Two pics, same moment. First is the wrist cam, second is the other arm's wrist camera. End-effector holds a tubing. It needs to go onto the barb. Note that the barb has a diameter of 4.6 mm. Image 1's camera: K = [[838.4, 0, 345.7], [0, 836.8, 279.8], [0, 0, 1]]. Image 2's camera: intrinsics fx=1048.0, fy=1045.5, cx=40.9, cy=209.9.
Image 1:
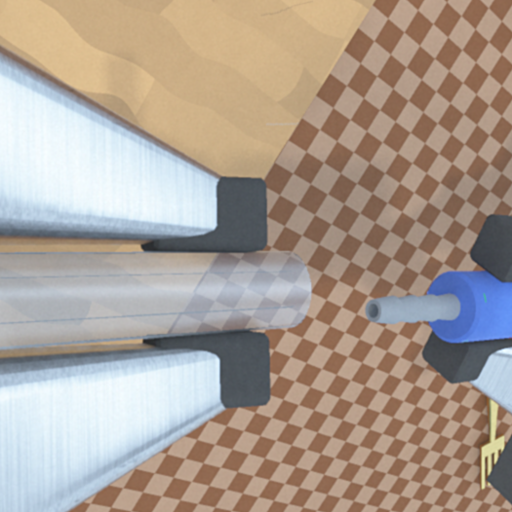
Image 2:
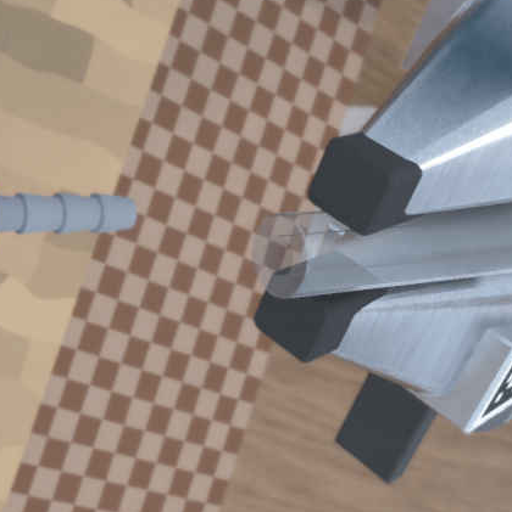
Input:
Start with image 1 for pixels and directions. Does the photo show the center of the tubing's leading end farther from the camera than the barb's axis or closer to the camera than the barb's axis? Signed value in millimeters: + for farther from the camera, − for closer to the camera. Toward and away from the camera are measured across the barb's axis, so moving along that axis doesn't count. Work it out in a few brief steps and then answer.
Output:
Image 1: leading end at [289, 289], barb at [373, 310]
Image 2: leading end at [278, 256], barb at [128, 213]
Let g be the gap along the axis, d the offset away from image 1's camera, and s the offset downward in image 1
s ≈ -3.6 mm
In image 1 it looks 11.2 mm out along the axis: 0.71 g + 0.71 d + 0.01 s = 11.2
In image 2 it looks 18.1 mm out along the axis: 0.86 g - 0.42 d + 0.29 s = 18.1
Solving: g = 20.1 mm, d = -4.3 mm
Answer: -4.3

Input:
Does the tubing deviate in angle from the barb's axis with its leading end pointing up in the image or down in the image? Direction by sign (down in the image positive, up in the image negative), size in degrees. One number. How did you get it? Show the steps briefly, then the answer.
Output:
Leading end at [289, 289]
30 mm back along its center line: [74, 297]
If it were straight, that would be at [81, 294]
The difference has a component of 3.3 px down in the image
At about 8.88 px/mm, that's 3.3 / 8.88 = 0.4 mm
Its tail end leans asin(0.4 / 30) = 1° that way, so its leading end points up in the image
Answer: -1

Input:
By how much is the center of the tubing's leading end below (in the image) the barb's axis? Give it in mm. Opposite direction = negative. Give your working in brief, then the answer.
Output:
Leading end at [289, 289], barb at [373, 310]
Gap along the axis ≈ 20.1 mm
Pushed straight on, it lands at [391, 286]
Its miss has a component of 23.1 px up in the image
Scale that way ≈ 6.47 px/mm
Offset = 23.1 / 6.47 = 3.6 mm
Answer: -3.6

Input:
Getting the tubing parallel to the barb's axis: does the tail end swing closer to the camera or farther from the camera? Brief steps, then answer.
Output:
If it were straight, the tubing would be seen about 51° from end-on
It's seen about 54° from end-on
Its tail end leans 54 - 51 = 3° farther from the camera, so its leading end points closer to the camera
Answer: closer
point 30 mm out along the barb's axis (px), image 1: [212, 318]
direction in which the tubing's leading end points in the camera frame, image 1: [0.77, -0.03, 0.64]
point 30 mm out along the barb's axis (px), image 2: [334, 212]
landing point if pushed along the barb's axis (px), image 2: [135, 260]

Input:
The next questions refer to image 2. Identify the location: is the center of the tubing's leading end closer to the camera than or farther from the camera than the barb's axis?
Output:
closer

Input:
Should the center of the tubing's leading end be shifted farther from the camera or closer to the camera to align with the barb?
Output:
farther
